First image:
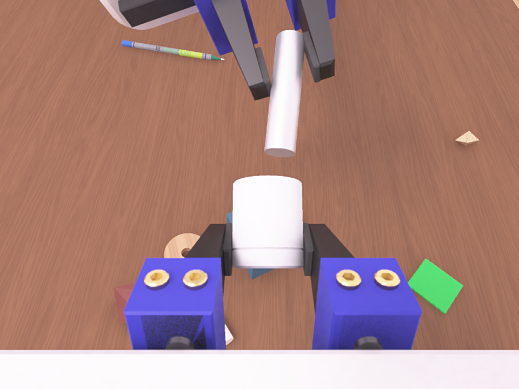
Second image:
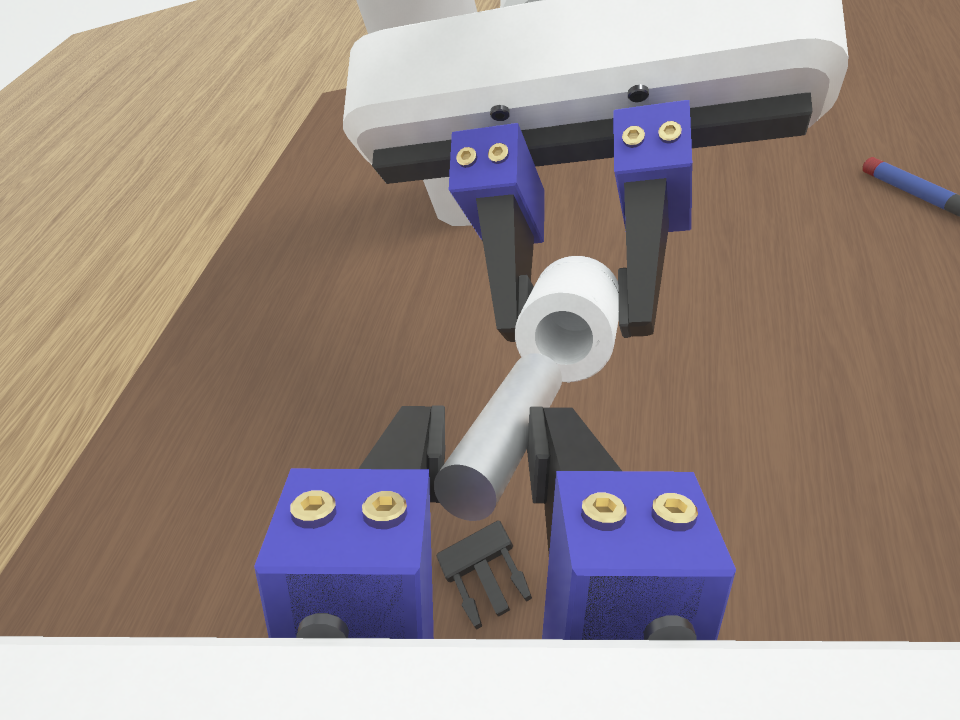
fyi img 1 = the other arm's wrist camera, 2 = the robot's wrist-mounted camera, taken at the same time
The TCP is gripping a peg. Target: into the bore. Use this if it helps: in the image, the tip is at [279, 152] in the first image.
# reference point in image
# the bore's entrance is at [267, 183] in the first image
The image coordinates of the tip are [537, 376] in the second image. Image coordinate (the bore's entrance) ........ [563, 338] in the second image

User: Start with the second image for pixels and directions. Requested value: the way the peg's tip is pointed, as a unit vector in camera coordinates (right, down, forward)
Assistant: [0.34, -0.41, 0.85]
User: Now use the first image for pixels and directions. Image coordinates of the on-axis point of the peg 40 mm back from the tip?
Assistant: [290, 45]
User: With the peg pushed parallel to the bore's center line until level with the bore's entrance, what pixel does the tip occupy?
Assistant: [280, 185]
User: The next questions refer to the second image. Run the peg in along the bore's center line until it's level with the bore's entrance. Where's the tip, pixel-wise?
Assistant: [546, 353]
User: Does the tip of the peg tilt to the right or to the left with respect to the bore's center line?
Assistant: right
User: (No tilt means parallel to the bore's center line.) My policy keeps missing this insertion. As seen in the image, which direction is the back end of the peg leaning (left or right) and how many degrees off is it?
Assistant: Left, 6 degrees
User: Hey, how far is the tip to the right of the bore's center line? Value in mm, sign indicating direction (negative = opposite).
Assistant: -2.5
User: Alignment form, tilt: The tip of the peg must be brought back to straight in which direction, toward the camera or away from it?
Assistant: The tip must be brought back 2° away from the camera.
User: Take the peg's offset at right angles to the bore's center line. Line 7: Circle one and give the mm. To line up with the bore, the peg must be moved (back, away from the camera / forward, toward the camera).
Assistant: Forward, toward the camera, 5.0 mm
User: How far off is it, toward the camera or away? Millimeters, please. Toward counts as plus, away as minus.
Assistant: -5.0 mm
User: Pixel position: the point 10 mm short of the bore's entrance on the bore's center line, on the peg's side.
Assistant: [557, 357]
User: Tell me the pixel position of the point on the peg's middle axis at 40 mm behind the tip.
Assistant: [469, 484]
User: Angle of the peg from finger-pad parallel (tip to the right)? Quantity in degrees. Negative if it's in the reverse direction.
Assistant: 20
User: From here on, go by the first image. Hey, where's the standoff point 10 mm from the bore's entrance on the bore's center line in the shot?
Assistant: [267, 153]
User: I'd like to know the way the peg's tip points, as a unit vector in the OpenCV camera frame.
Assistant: [-0.10, 0.98, -0.18]
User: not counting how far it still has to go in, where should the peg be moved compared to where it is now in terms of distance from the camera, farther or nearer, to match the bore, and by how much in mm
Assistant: nearer, 3.7 mm
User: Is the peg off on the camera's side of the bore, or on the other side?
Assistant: the other side
